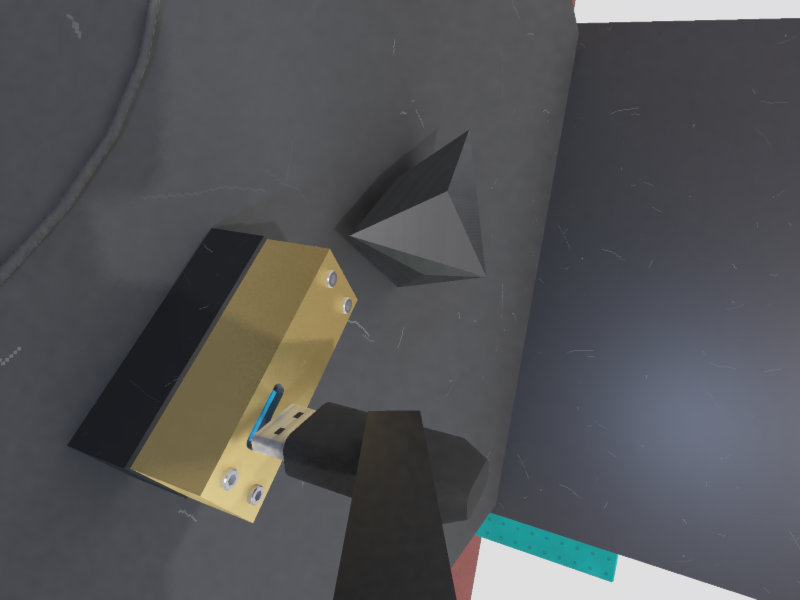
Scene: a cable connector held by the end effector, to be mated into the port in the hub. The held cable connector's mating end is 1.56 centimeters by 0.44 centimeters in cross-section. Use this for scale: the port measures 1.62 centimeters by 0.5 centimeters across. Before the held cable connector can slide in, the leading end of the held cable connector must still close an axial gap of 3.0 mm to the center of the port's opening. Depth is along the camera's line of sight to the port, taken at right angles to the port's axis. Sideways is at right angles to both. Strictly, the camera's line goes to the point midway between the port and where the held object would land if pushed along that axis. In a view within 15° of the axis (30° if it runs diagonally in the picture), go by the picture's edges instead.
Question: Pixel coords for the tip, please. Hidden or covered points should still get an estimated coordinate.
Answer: (273, 426)
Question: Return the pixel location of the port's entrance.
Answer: (265, 416)
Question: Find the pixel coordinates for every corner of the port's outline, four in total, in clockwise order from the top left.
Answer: (277, 380), (285, 389), (254, 452), (244, 445)
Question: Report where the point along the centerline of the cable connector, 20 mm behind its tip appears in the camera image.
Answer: (349, 449)
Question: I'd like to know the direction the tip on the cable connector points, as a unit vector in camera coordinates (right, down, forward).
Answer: [-0.90, -0.15, 0.42]
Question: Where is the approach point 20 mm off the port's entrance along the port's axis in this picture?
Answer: (340, 439)
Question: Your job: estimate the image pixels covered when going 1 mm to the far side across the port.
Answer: 2.4
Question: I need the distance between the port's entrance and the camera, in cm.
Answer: 13.5 cm
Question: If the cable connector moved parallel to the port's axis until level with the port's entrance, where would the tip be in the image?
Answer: (263, 422)
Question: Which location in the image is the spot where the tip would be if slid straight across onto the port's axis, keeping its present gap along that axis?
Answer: (276, 419)
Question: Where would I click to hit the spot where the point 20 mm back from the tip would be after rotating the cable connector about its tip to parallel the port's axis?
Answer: (350, 450)
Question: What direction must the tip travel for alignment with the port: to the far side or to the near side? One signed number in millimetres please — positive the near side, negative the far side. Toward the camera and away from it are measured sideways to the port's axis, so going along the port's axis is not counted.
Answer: -0.2
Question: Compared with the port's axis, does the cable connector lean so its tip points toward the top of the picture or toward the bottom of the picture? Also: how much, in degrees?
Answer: 0.4° down
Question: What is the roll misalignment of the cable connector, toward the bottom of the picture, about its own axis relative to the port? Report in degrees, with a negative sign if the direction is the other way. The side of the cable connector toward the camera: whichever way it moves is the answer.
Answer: -36.0
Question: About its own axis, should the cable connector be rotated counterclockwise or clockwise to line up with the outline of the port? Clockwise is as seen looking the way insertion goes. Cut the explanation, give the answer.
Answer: Counterclockwise
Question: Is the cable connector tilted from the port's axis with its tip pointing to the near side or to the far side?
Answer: Far side
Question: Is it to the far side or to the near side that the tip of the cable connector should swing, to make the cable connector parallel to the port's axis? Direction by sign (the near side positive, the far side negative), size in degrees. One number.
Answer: +2.1
